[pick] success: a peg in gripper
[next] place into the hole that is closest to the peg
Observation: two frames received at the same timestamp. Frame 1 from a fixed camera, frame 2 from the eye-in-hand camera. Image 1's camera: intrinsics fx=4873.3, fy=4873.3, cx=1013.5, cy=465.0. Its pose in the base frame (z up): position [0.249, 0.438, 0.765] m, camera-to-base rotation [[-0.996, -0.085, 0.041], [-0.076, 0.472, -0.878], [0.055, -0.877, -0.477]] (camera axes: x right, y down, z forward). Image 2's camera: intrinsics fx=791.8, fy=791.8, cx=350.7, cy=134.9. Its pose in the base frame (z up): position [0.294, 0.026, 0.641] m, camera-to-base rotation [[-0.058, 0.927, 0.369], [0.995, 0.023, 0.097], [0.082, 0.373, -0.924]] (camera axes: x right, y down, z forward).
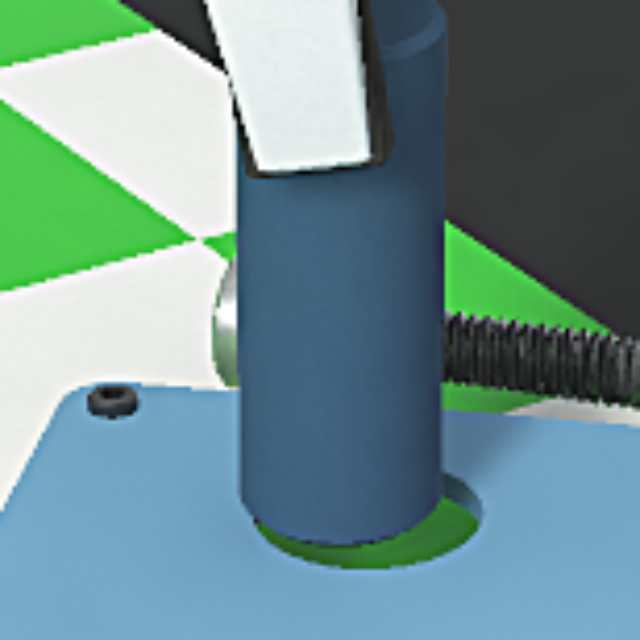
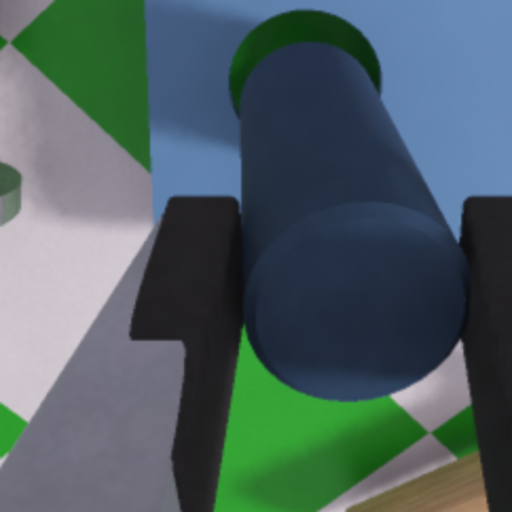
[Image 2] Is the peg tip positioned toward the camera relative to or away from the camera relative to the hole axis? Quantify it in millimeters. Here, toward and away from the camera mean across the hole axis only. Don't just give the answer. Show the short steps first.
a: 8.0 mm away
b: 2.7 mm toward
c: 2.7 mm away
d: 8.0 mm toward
Image 2: tip at (308, 106), hole at (306, 85)
Image 1: tip at (341, 498), hole at (368, 512)
Let g be the gap along the axis, d the offset away from image 2's camera, and s the offset to the right in image 2
s ≈ 0.0 mm
In image 2 it looks 3.0 mm out along the axis: 0.32 g + 0.95 d = 3.0
In image 1 it looks 1.4 mm out along the axis: 0.87 g + 0.04 d - 0.49 s = 1.4
Solving: g = 1.5 mm, d = 2.7 mm
=> c

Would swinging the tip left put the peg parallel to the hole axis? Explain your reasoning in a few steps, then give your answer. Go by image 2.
Tip at (308, 106)
50 mm back along its center line: (357, 296)
If it were straight, that would be at (326, 305)
The difference has a component of 31.7 px right
At about 11.77 px/mm, that's 31.7 / 11.77 = 2.7 mm
Its back end leans asin(2.7 / 50) = 3° that way, so its tip points left
=> No
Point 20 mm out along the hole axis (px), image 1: (367, 328)
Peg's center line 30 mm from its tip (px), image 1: (340, 226)
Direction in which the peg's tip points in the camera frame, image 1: [-0.07, 0.85, 0.52]
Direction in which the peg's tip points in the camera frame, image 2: [-0.13, -0.36, 0.92]
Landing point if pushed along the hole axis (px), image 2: (307, 102)
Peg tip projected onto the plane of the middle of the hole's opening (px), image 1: (341, 512)

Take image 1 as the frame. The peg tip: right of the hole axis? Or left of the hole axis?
Left

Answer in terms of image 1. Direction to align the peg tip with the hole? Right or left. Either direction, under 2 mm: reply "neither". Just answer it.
Right

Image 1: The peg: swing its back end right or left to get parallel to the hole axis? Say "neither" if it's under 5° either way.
neither
